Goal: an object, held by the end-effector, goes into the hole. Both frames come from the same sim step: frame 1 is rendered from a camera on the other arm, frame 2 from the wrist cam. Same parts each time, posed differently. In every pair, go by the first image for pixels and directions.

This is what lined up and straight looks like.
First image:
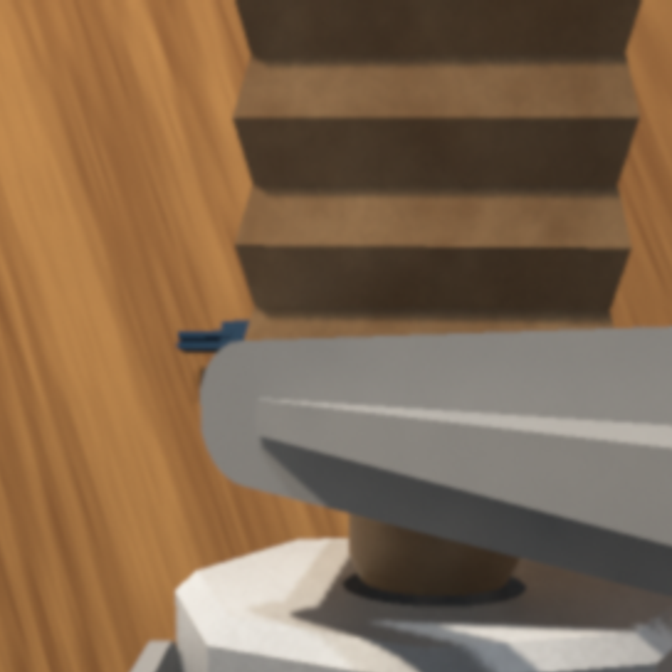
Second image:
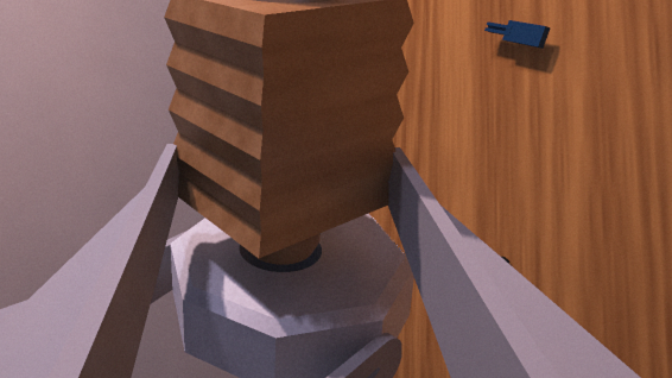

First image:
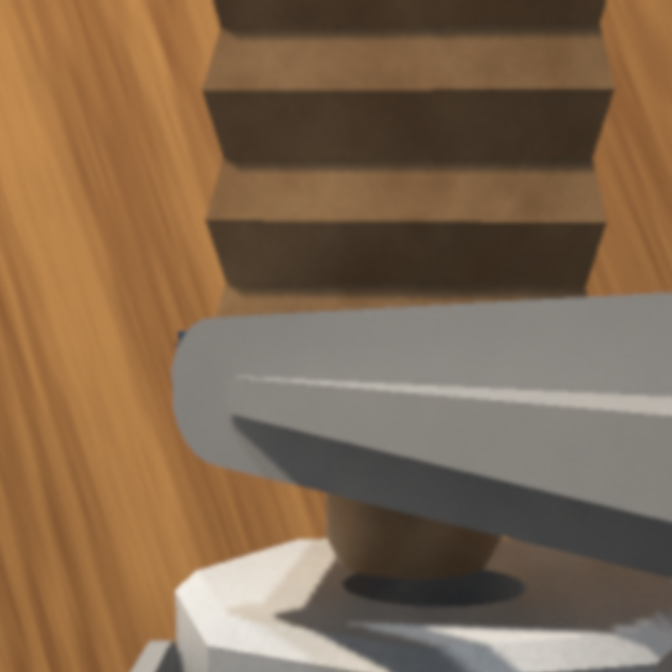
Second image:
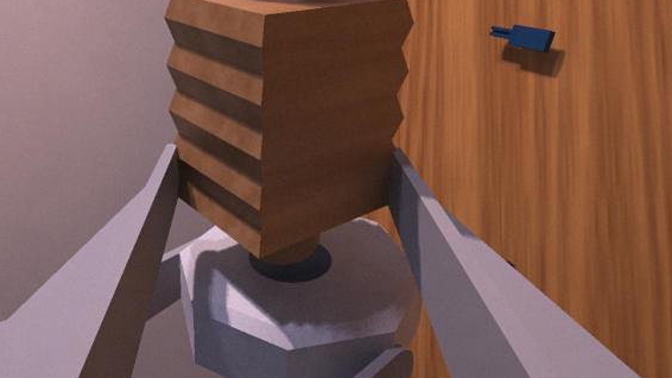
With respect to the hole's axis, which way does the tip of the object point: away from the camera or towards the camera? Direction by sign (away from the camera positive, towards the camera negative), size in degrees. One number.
0
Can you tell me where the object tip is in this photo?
(412, 562)
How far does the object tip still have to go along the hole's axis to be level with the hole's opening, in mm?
3 mm

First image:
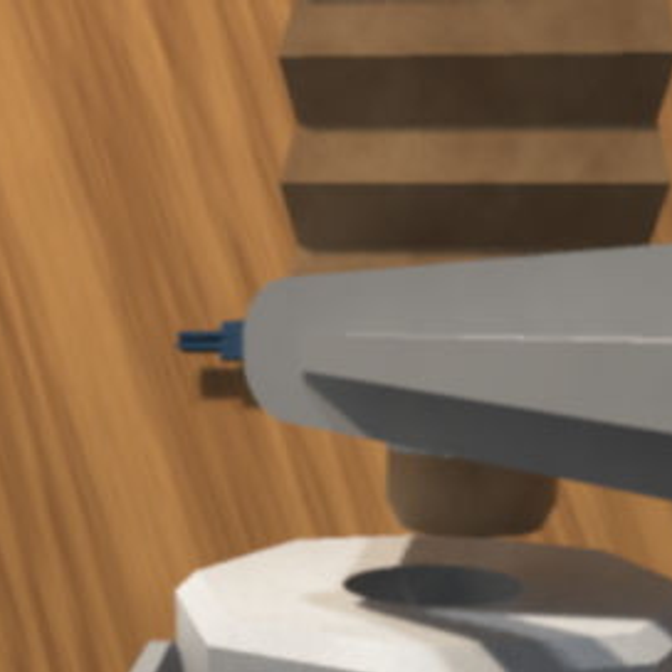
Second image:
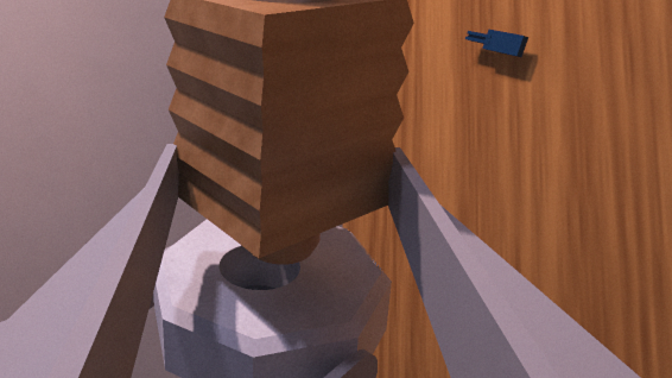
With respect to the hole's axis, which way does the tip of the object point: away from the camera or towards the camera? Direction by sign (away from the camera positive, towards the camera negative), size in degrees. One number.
0
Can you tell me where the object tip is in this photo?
(470, 524)
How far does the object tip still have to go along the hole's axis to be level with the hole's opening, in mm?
6 mm

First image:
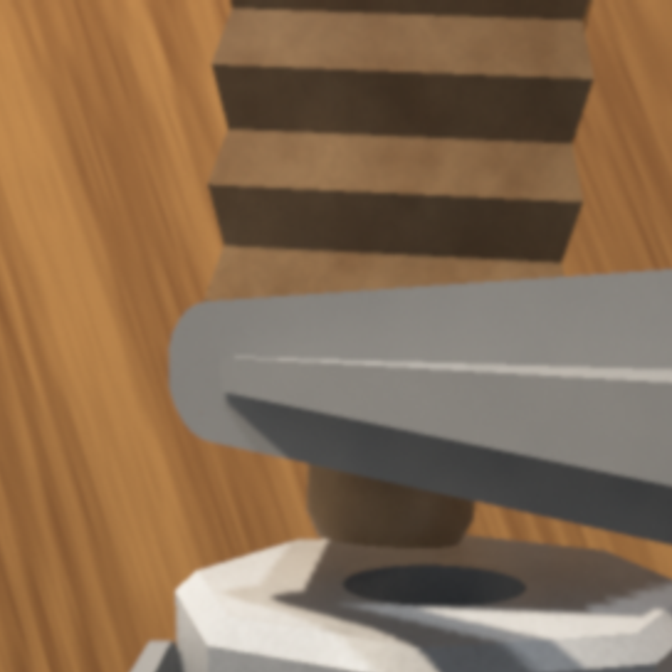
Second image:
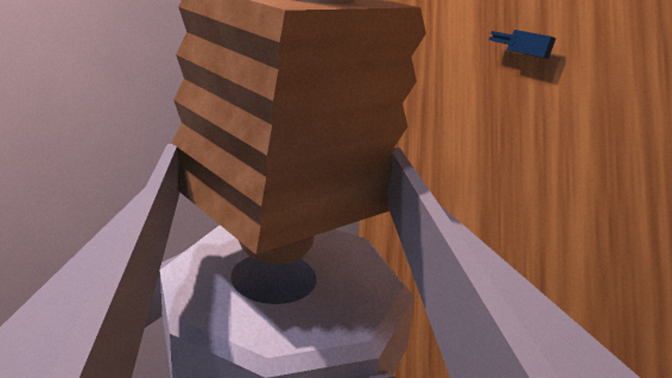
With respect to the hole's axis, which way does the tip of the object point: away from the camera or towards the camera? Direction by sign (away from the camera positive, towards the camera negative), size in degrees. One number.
-4
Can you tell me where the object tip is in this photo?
(388, 538)
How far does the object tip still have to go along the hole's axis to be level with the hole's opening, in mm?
4 mm
